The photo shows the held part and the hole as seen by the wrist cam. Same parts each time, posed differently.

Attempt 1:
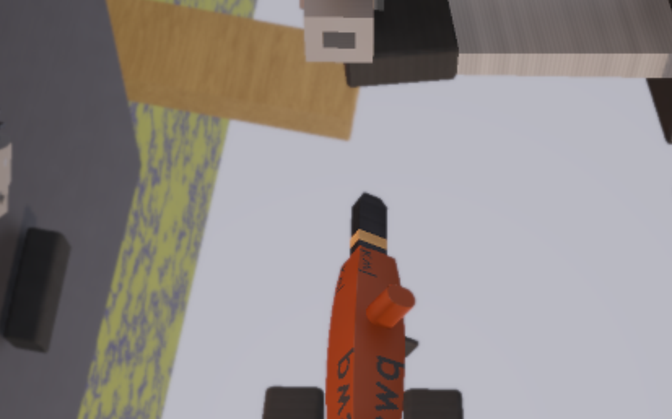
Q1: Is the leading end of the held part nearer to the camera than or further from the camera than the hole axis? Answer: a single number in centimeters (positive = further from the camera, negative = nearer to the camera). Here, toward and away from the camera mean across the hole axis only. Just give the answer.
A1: 0.01

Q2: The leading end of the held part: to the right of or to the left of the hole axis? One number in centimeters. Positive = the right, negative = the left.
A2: 0.48

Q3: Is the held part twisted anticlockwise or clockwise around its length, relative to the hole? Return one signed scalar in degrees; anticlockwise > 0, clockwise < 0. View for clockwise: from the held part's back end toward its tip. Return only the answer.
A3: -29

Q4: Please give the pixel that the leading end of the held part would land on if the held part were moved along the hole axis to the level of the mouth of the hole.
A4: (373, 42)

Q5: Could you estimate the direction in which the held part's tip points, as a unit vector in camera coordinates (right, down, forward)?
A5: [0.02, -0.88, 0.47]

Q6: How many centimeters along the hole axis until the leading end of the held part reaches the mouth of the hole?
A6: 2.82 cm

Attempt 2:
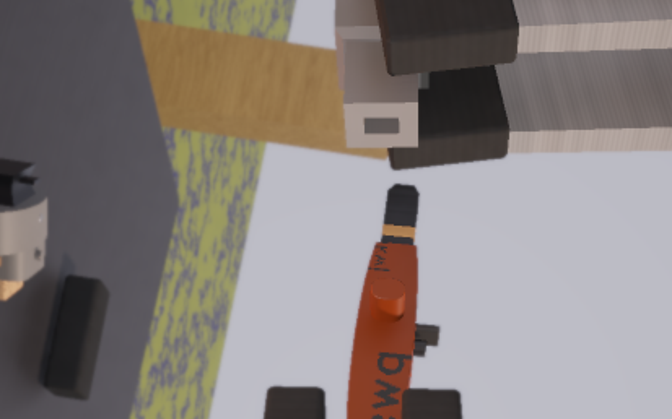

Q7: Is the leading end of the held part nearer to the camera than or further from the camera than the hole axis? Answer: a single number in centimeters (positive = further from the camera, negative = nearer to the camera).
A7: 0.01

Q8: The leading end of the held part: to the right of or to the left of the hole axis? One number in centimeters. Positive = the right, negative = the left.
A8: 0.30

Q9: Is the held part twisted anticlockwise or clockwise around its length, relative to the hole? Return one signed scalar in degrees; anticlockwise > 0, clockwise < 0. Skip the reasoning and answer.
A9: -2

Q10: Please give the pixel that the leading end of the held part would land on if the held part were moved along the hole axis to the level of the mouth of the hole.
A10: (404, 126)

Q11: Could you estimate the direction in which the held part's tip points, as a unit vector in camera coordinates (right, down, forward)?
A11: [0.11, -0.90, 0.42]

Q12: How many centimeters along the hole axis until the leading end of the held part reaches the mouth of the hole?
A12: 1.06 cm

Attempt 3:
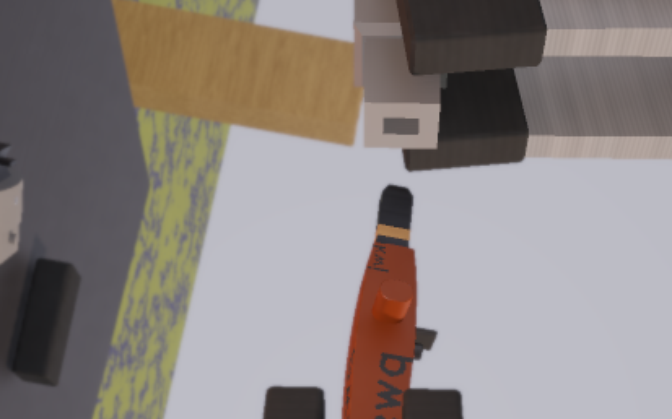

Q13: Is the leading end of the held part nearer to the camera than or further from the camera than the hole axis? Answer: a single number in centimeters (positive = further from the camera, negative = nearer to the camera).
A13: 0.33

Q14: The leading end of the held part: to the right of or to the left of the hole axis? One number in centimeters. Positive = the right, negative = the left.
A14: -0.04

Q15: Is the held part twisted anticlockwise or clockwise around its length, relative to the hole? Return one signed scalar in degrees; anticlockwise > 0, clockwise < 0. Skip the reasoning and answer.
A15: -11

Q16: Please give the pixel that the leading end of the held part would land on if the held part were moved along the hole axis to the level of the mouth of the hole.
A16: (397, 144)

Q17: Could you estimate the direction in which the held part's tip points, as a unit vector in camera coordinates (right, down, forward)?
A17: [0.09, -0.90, 0.43]

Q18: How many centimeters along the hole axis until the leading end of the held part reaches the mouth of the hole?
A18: 0.75 cm

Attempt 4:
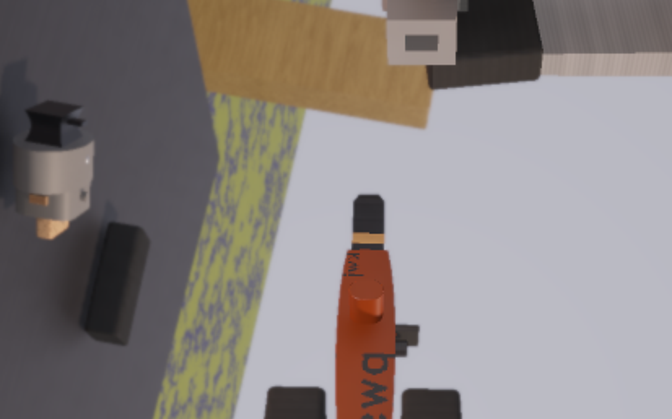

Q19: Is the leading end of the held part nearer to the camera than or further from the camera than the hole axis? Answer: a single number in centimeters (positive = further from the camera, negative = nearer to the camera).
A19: 0.09

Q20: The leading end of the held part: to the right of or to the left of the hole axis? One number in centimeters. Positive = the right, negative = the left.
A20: -0.57

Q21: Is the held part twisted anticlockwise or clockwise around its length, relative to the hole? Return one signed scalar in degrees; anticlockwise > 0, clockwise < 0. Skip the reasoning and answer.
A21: -3

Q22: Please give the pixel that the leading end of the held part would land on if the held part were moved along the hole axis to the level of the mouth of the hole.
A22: (379, 46)

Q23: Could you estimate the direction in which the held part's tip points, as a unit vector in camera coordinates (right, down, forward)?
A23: [0.01, -0.88, 0.47]

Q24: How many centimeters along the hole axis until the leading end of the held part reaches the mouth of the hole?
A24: 2.71 cm

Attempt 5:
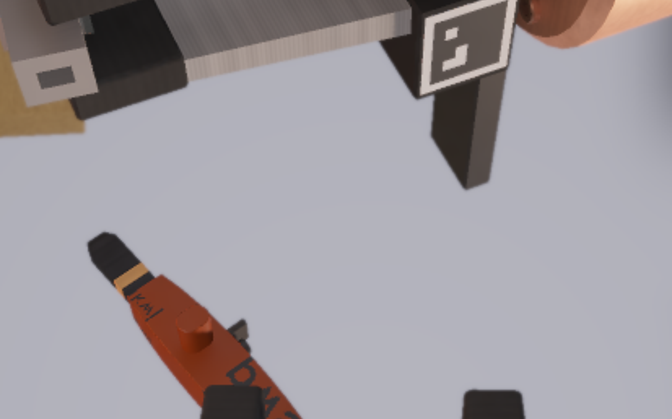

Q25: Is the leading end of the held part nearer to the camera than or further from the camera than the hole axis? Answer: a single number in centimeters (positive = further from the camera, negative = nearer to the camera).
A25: 0.11

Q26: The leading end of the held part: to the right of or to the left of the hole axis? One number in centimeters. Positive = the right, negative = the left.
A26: 0.00

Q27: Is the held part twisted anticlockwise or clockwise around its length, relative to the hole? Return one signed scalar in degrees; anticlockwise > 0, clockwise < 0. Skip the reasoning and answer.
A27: 0

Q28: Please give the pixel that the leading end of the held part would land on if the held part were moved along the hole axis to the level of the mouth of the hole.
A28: (57, 84)

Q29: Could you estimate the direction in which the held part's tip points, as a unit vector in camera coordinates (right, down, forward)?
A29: [-0.65, -0.70, 0.28]

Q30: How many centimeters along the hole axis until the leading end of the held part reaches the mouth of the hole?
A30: 2.63 cm
